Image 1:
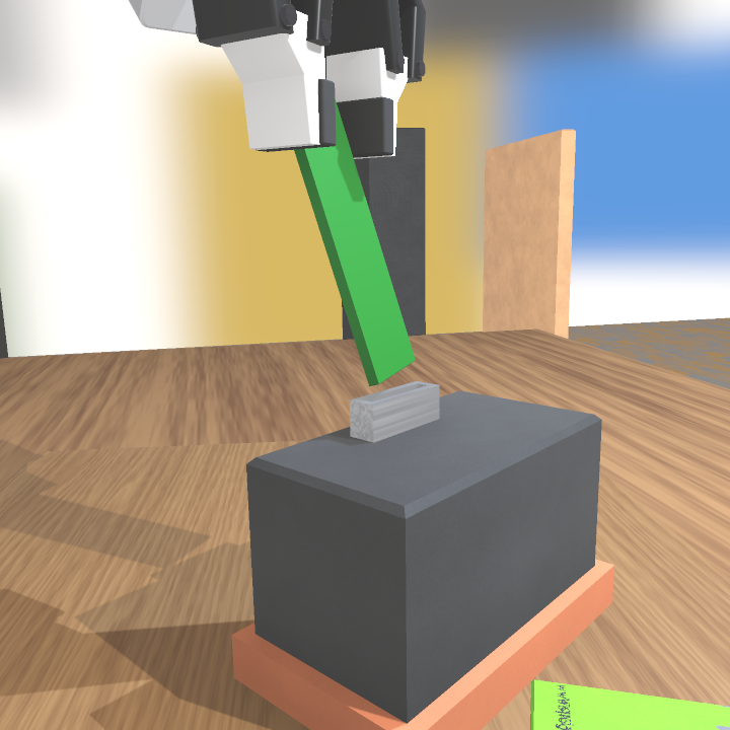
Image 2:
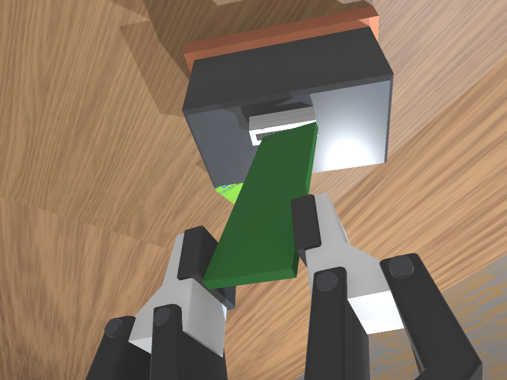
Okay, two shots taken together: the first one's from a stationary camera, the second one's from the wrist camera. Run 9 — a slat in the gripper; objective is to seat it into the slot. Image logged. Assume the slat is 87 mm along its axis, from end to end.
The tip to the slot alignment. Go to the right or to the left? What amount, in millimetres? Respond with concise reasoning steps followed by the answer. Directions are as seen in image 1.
Tip at (393, 373), slot at (396, 392)
Gap along the axis ≈ 4.9 mm
Pushed straight in, it lands at (393, 388)
Its miss has a component of 2.4 px to the left
Scale that way ≈ 3.31 px/mm
Offset = 2.4 / 3.31 = 0.7 mm
So: 0.7 mm right
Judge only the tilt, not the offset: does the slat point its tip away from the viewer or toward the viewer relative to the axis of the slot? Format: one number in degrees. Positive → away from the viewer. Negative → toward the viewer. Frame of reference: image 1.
-2
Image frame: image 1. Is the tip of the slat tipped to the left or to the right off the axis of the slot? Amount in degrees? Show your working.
Tip at (393, 373)
50 mm back along its center line: (343, 213)
If it were straight, that would be at (391, 204)
The difference has a component of 48.5 px to the left
At about 3.41 px/mm, that's 48.5 / 3.41 = 14.2 mm
Its back end leans asin(14.2 / 50) = 16° that way, so its tip points to the right
So: 16° right
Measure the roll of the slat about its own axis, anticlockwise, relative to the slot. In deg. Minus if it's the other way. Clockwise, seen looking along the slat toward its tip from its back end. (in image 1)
13
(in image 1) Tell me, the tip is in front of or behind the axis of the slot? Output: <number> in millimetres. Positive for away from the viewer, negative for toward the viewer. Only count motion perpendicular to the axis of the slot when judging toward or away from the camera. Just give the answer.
4.8
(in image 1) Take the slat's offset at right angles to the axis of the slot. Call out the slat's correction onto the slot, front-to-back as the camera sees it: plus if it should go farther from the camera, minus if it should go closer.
-4.8 mm
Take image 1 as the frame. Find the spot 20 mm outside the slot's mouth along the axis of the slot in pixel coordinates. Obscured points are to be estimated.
(395, 326)
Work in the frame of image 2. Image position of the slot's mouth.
(283, 133)
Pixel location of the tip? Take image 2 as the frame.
(290, 132)
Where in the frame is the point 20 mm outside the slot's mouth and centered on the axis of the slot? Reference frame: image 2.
(285, 162)
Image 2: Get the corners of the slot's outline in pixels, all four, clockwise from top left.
(255, 134), (311, 125), (311, 132), (257, 140)
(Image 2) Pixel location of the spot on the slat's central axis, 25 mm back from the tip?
(282, 159)
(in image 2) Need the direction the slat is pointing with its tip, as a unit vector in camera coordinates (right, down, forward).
[0.19, -0.56, 0.81]
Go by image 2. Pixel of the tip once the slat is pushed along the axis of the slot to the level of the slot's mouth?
(289, 126)
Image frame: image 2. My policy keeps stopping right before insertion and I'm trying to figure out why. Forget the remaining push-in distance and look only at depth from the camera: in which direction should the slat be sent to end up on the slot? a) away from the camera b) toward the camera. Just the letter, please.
a
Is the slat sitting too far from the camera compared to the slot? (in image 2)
No
